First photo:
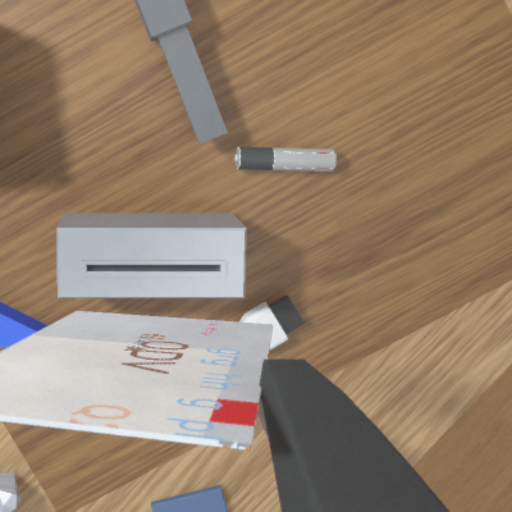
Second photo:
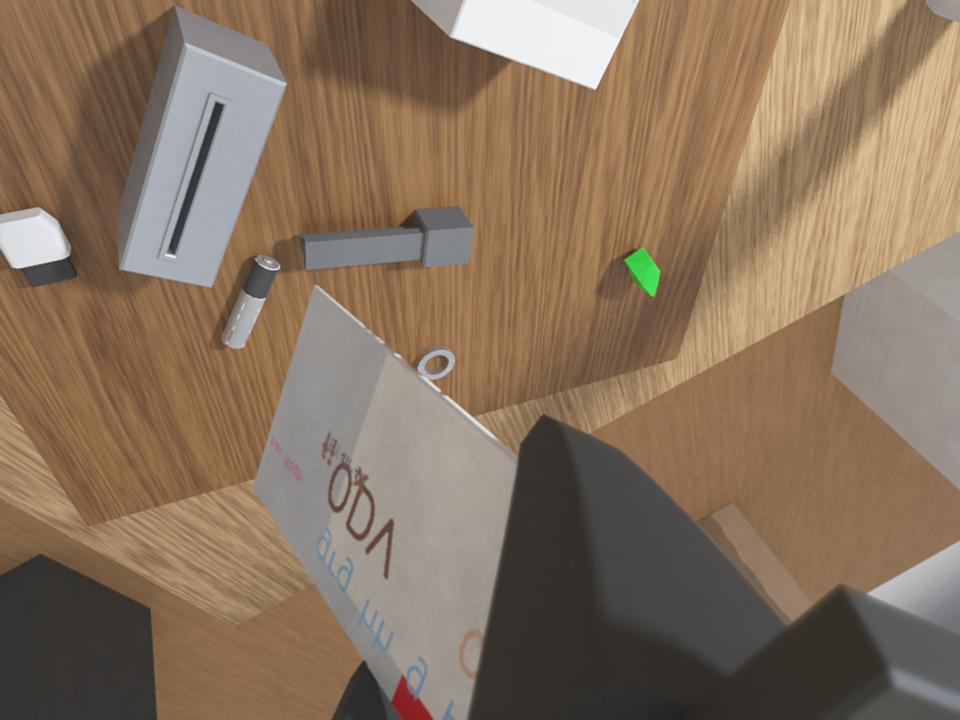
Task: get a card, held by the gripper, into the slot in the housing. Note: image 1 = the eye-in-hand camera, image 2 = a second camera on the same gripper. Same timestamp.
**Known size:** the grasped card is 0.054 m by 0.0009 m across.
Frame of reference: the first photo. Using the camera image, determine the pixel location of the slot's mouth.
(153, 268)
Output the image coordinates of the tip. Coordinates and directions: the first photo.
(171, 318)
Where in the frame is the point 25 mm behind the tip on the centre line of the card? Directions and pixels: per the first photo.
(151, 338)
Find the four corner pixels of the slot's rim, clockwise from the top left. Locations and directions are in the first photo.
(87, 265), (220, 265), (220, 271), (87, 271)
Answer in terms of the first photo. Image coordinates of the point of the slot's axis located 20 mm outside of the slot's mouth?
(156, 281)
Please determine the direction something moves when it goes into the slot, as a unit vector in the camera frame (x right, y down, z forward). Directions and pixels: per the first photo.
[0.00, -0.10, 0.99]
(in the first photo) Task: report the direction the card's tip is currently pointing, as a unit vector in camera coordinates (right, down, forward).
[0.26, 0.04, 0.97]
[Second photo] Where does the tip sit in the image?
(283, 391)
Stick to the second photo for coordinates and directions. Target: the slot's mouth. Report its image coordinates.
(193, 184)
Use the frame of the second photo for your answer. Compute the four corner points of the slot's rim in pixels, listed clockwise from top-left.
(215, 102), (224, 105), (174, 256), (166, 254)
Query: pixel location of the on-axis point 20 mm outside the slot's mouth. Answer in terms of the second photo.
(200, 215)
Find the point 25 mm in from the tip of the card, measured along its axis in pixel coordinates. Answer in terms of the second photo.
(330, 447)
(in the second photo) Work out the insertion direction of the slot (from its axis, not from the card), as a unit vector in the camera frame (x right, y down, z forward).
[-0.38, -0.64, 0.66]
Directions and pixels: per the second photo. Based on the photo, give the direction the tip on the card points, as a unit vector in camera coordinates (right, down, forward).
[-0.59, -0.44, 0.67]
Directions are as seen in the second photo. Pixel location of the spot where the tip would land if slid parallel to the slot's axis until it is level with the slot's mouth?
(229, 194)
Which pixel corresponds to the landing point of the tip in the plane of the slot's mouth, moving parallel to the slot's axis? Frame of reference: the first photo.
(153, 241)
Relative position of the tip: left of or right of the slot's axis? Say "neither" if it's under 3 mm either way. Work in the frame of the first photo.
neither
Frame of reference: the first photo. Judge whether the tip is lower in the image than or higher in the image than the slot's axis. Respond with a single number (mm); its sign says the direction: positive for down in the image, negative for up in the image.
-11.3
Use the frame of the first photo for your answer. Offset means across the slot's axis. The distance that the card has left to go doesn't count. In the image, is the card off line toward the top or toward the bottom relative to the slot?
Toward the top
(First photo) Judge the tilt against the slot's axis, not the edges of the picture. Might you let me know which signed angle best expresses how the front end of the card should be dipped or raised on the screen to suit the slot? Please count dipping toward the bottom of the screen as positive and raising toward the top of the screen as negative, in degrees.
-8.0°
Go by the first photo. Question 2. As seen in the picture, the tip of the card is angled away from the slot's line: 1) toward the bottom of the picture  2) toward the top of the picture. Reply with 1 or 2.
1
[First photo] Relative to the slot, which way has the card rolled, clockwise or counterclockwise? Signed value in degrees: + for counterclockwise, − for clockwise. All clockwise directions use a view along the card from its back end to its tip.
0.0
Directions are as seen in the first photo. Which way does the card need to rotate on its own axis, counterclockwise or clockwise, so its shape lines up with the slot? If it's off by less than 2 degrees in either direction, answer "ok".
ok
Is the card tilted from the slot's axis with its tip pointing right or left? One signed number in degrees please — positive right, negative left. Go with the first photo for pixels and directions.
15.0
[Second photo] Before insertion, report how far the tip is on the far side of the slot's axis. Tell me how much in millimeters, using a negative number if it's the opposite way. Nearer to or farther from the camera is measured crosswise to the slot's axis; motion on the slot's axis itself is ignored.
5.1
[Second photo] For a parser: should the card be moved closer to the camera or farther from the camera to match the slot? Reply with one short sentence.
It should be moved closer to the camera.
